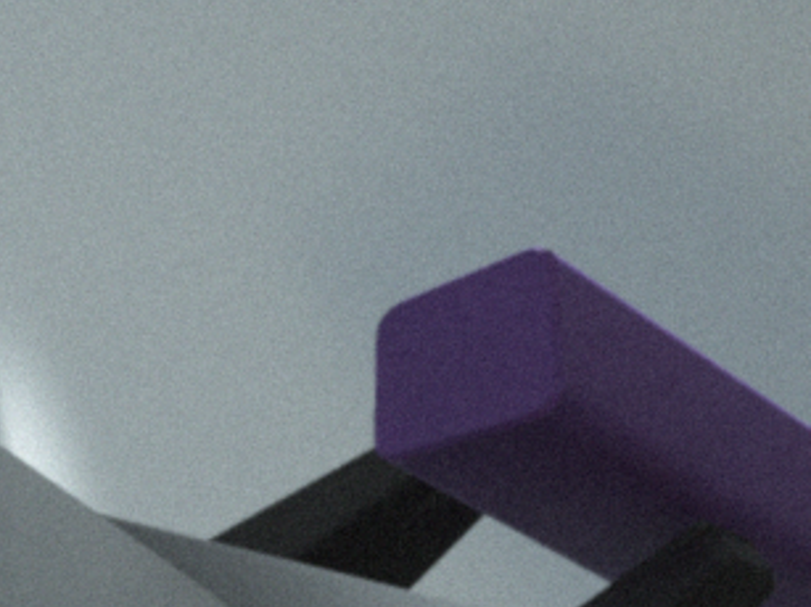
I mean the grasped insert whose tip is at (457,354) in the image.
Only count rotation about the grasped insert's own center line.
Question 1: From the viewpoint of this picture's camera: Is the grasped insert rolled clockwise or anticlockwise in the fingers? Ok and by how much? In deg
27 degrees clockwise
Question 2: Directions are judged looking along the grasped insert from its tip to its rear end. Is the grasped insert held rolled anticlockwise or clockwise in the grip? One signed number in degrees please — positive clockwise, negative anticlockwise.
27
